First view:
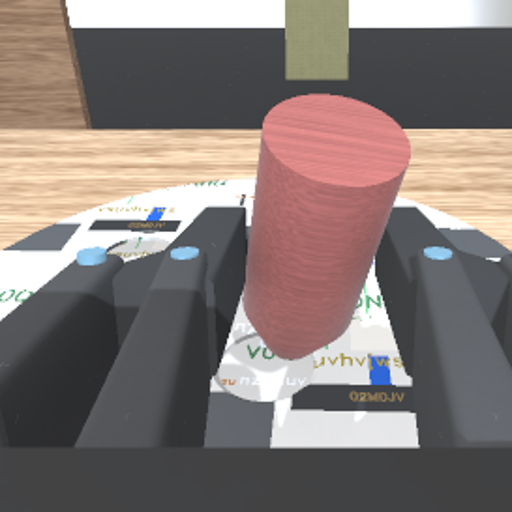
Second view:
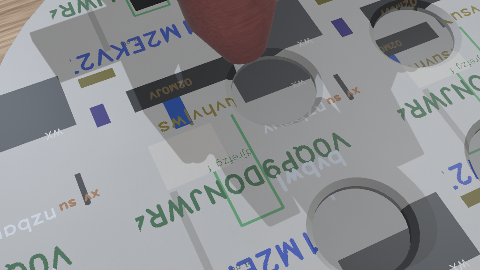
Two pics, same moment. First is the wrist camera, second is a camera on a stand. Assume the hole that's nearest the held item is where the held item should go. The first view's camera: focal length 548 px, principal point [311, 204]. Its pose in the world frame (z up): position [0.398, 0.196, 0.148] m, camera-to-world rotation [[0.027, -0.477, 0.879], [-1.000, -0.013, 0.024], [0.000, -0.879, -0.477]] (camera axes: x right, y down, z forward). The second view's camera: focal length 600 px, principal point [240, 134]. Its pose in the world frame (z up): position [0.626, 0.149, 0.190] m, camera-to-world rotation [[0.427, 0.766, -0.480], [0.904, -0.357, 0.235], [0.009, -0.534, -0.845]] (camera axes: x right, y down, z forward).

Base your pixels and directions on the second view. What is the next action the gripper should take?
Swing the held item's tail end 15° to the right and 8° nearer to the camera, pivoting on its tip. Move the held item 10 mm to the right and 2 mm nearer to the camera. Then push it straight in.
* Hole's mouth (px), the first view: [266, 359]
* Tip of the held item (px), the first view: [289, 336]
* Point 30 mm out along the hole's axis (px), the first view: [262, 278]
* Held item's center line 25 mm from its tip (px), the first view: [303, 280]
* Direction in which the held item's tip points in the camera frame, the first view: [-0.16, 0.72, 0.68]
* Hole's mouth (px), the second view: [274, 85]
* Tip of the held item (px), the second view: [244, 48]
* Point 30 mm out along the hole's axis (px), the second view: [279, 24]
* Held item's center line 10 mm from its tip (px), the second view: [237, 24]
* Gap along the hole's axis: 15 mm
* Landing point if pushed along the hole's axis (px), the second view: [244, 78]
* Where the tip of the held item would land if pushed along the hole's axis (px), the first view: [290, 377]

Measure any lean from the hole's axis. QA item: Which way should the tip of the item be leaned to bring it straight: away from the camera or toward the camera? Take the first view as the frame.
The tip should be leaned 16° toward the camera.

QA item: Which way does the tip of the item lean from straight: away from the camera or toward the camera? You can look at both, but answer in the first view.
The tip leans 16° away from the camera.
